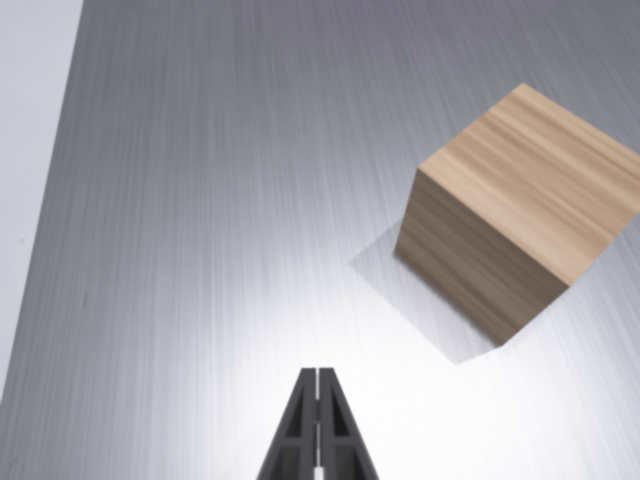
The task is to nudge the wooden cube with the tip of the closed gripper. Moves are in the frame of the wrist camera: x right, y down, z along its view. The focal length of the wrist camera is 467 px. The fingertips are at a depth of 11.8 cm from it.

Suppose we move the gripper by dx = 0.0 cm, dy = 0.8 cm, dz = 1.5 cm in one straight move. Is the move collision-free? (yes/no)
yes

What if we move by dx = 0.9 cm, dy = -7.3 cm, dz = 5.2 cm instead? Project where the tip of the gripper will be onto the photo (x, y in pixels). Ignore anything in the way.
[343, 142]

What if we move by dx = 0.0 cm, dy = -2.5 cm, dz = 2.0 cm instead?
[318, 281]

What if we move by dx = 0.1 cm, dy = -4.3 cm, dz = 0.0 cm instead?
[320, 215]

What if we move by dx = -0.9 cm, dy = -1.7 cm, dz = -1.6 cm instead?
[277, 329]
